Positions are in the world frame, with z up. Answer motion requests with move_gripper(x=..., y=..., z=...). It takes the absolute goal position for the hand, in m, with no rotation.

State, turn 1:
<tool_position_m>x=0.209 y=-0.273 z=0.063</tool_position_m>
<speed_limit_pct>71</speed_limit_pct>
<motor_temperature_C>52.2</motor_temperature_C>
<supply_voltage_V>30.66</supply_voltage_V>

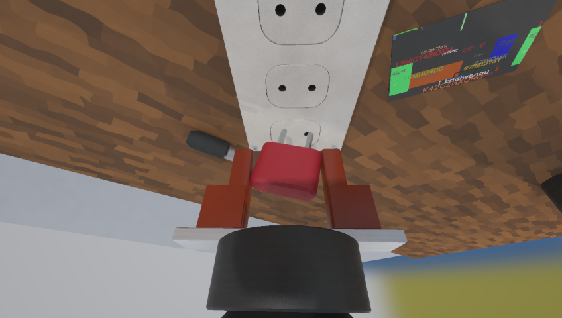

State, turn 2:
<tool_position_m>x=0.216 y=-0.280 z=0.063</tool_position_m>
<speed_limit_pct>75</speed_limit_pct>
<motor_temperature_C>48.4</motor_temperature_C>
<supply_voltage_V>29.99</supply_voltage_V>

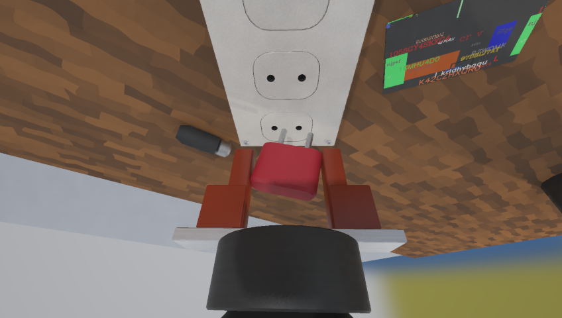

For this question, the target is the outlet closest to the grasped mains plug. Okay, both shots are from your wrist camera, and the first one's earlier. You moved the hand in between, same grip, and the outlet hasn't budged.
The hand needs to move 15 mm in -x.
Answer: move_gripper(x=0.201, y=-0.280, z=0.063)
